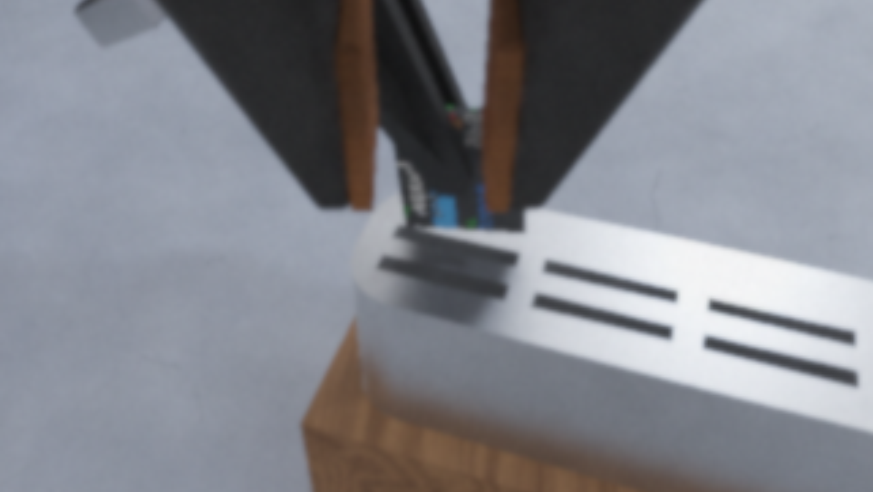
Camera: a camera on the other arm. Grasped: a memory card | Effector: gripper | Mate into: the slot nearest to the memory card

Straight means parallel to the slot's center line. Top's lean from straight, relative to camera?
6° toward the camera.
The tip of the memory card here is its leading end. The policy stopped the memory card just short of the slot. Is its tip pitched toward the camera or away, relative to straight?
Its tip is pitched away from the camera.
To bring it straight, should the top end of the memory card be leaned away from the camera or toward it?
Lean it 6 degrees away from the camera.
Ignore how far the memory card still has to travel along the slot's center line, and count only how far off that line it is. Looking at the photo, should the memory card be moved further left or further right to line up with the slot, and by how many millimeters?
Further left, 1.9 mm
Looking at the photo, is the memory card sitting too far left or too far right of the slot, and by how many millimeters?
Too far right, 1.9 mm
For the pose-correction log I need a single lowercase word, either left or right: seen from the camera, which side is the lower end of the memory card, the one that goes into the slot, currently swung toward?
right
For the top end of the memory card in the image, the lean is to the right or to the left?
left
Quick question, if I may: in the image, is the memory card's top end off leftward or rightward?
It is off 4° leftward.
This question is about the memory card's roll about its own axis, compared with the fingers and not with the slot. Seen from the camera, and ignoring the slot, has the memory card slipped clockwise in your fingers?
No
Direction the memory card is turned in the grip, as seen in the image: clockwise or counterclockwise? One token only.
counterclockwise
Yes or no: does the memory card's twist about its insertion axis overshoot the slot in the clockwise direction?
No
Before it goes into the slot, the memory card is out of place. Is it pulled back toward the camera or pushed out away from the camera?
Pushed out
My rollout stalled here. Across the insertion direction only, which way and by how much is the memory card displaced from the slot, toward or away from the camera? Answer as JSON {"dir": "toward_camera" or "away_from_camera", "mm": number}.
{"dir": "away_from_camera", "mm": 1.7}
